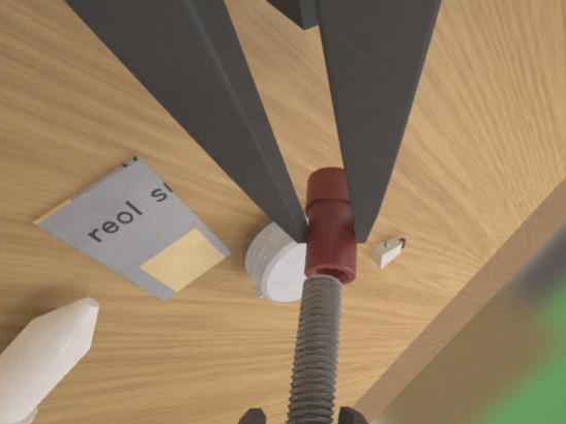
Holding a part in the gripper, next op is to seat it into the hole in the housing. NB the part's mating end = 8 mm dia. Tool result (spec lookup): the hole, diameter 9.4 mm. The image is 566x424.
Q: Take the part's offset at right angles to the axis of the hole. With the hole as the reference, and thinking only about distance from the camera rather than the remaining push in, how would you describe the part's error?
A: Closer to the camera than the target

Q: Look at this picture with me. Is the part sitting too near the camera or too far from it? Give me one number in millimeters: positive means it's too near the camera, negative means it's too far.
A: +43.4 mm

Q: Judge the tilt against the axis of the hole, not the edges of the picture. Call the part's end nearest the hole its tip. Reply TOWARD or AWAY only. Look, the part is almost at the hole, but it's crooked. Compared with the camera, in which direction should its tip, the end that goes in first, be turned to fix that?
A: TOWARD

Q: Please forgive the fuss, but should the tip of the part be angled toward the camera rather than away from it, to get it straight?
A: Yes

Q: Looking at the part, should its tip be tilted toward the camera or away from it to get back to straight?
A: toward

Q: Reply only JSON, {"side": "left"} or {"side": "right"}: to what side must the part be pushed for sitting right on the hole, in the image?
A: {"side": "right"}

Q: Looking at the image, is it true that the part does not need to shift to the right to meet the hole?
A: No

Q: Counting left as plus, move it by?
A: -1.6 mm
